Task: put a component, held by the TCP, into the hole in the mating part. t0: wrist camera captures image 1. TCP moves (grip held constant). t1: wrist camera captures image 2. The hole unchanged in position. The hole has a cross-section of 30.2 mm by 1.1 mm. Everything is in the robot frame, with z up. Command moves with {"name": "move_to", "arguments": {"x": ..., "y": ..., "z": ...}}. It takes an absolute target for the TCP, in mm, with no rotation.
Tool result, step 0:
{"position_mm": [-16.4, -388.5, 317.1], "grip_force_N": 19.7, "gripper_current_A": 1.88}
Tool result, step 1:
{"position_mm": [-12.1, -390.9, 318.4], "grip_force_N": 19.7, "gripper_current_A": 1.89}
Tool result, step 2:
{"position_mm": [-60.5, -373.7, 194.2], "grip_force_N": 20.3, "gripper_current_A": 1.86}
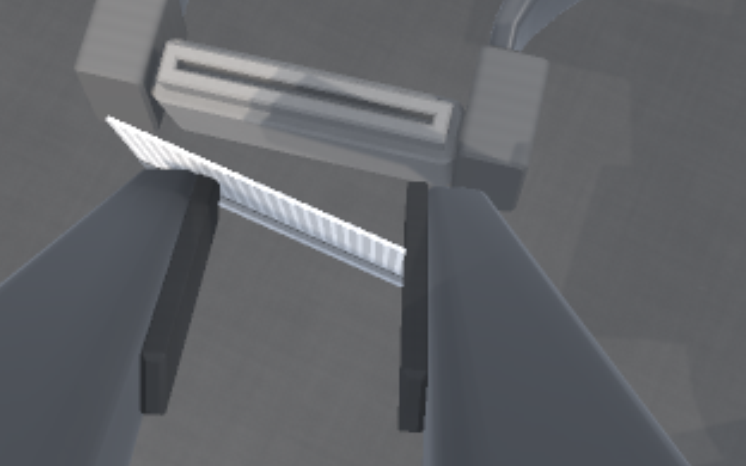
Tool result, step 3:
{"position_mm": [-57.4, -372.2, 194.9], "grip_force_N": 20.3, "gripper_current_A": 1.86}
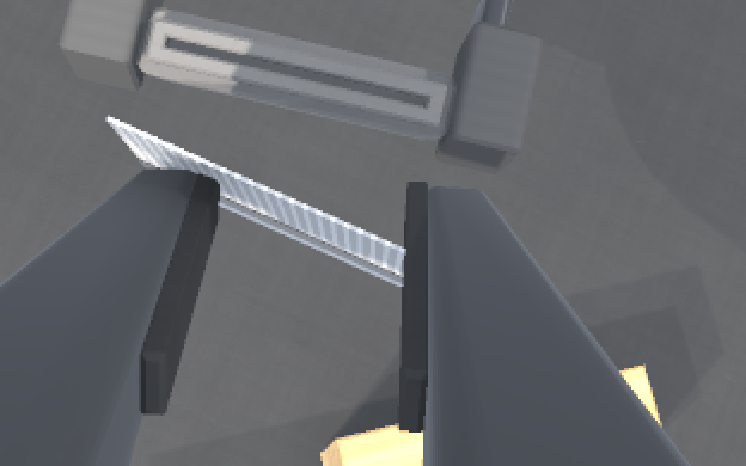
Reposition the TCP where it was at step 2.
{"name": "move_to", "arguments": {"x": -60.5, "y": -373.7, "z": 194.2}}

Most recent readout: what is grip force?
20.3 N
